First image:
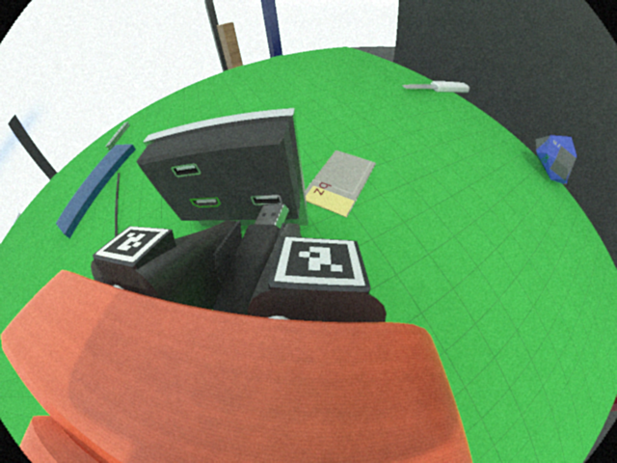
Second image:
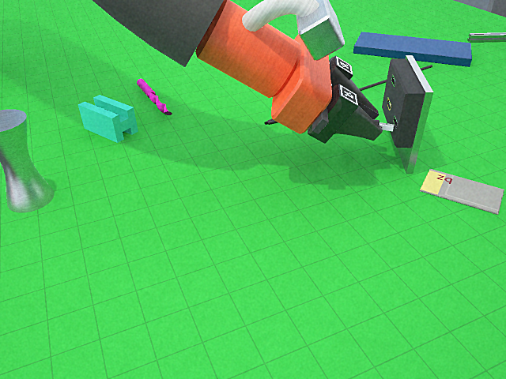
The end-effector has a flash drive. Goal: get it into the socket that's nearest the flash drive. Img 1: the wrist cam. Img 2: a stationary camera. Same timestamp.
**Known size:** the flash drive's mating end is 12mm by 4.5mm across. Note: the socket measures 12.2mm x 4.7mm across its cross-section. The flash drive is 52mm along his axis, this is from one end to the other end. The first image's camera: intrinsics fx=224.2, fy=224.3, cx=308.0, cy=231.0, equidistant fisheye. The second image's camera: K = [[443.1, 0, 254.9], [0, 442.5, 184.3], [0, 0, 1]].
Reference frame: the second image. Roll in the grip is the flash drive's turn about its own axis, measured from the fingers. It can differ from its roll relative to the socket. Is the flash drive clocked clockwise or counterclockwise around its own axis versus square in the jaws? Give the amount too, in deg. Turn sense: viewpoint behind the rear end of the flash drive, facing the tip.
27° counterclockwise

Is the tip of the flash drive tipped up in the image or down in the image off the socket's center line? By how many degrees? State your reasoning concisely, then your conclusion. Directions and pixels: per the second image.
Tip at [393, 127]
10 mm back along its center line: [380, 126]
If it were straight, that would be at [381, 127]
The difference has a component of 1.4 px up in the image
At about 1.23 px/mm, that's 1.4 / 1.23 = 1.1 mm
Its rear end leans asin(1.1 / 10) = 6° that way, so its tip points down in the image
Answer: 6° down

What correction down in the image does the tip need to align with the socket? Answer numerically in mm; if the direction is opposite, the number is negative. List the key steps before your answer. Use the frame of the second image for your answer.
Tip at [393, 127], socket at [395, 121]
Gap along the axis ≈ 1.6 mm
Pushed straight in, it lands at [395, 128]
Its miss has a component of 6.1 px down in the image
Scale that way ≈ 1.24 px/mm
Offset = 6.1 / 1.24 = 4.9 mm
Answer: -4.9

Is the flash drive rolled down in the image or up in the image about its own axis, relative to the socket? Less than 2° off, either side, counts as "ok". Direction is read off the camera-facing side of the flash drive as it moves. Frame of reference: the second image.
up

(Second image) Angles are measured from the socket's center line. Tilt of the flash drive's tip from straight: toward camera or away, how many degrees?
Toward, 13°

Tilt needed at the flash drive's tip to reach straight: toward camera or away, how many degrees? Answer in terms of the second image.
Away, 13°

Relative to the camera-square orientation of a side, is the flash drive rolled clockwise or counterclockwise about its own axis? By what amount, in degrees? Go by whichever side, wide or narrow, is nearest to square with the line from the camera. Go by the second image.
Unclear from this view: probably between 20° clockwise and 12° counterclockwise. I'd look again from closer, or from another side.
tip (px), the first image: [276, 207]
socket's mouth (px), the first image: [266, 200]
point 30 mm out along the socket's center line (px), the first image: [254, 262]
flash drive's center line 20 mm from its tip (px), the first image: [258, 245]
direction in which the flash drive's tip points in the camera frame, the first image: [0.29, -0.83, 0.48]
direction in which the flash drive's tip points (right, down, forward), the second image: [0.95, 0.18, -0.26]
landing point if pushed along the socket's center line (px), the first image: [276, 204]

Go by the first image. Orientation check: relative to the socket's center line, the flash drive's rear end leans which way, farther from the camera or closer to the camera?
farther
